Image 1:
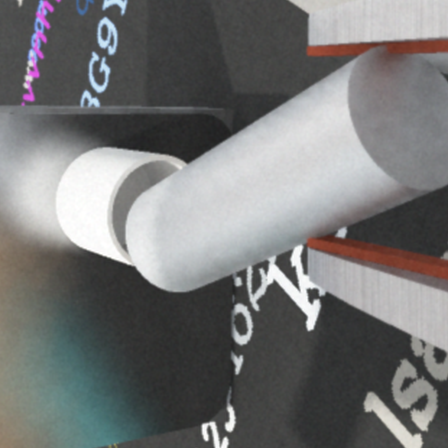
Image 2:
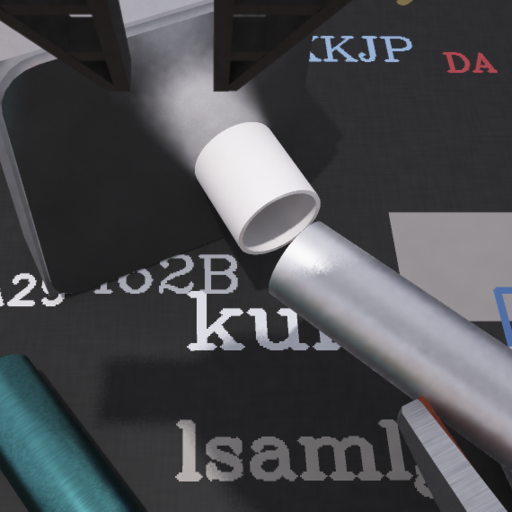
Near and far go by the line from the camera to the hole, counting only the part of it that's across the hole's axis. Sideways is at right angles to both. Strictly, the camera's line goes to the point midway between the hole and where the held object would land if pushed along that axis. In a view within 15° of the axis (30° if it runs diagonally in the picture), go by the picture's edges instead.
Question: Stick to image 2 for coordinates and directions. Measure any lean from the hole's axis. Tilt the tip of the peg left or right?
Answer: Right
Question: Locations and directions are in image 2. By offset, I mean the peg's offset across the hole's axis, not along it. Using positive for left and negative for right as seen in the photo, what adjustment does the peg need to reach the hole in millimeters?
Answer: -2 mm
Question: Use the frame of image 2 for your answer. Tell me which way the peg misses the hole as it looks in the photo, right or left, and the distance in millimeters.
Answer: Left, 2 millimeters
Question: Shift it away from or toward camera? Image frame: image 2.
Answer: Away
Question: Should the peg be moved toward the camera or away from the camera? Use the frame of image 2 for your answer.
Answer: away from the camera
